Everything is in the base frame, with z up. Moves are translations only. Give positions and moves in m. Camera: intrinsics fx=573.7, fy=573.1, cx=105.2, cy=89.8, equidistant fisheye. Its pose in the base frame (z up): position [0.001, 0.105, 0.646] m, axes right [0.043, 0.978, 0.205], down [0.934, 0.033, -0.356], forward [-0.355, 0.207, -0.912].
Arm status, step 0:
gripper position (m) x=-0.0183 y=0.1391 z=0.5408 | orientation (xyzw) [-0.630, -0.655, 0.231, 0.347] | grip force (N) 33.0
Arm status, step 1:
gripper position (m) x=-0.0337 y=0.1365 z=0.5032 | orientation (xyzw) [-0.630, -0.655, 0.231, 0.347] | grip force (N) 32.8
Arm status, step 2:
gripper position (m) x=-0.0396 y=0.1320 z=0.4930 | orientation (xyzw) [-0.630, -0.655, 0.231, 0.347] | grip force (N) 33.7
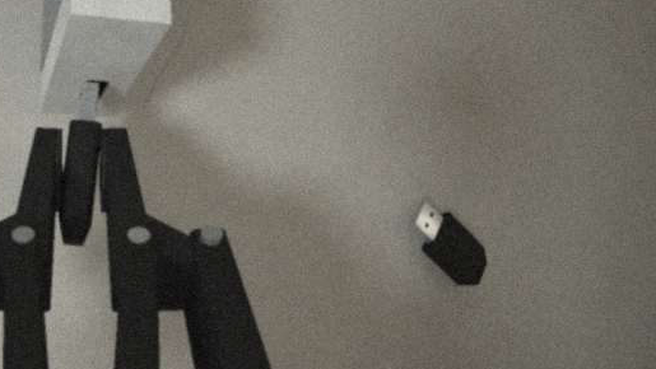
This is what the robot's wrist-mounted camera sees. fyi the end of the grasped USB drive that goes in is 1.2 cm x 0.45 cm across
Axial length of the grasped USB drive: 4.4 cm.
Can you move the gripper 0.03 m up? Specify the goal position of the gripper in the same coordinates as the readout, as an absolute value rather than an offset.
x=-0.0396 y=0.1320 z=0.5230
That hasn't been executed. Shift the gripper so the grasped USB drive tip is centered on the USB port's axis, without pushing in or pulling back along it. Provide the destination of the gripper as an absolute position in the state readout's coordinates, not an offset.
x=-0.0395 y=0.1335 z=0.4899
